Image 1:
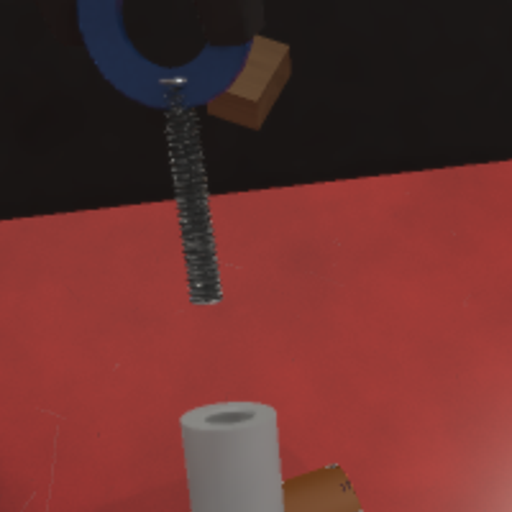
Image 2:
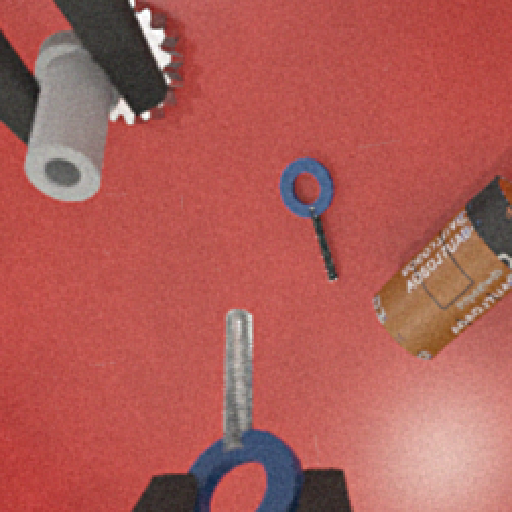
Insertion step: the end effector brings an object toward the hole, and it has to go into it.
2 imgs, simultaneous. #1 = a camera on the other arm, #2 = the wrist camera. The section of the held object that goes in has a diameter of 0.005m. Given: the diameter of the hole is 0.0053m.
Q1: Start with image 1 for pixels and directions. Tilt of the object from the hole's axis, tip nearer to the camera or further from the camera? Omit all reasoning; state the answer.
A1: further
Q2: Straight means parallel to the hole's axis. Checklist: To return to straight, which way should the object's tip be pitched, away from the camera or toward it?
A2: The tip should be pitched 2° toward the camera.
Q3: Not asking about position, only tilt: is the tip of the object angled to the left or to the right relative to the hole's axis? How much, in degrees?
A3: right, 2 degrees
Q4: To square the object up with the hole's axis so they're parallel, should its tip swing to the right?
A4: no
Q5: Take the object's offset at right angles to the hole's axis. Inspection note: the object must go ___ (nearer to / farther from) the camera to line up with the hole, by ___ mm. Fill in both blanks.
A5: Nearer to, 36.0 mm
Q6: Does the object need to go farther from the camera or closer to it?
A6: Closer to the camera, by 36.0 mm.
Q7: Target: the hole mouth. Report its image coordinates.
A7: (228, 415)
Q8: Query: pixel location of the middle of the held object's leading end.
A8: (207, 301)
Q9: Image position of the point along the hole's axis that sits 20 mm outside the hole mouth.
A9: (208, 230)
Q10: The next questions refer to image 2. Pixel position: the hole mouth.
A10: (63, 174)
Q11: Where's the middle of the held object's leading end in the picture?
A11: (239, 316)
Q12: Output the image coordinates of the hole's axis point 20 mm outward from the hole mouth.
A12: (45, 275)
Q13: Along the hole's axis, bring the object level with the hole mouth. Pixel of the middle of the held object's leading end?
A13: (239, 289)
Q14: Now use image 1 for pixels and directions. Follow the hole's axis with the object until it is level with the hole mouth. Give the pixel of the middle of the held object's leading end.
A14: (211, 345)
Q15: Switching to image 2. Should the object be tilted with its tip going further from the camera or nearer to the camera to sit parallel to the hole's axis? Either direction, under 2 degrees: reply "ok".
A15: nearer
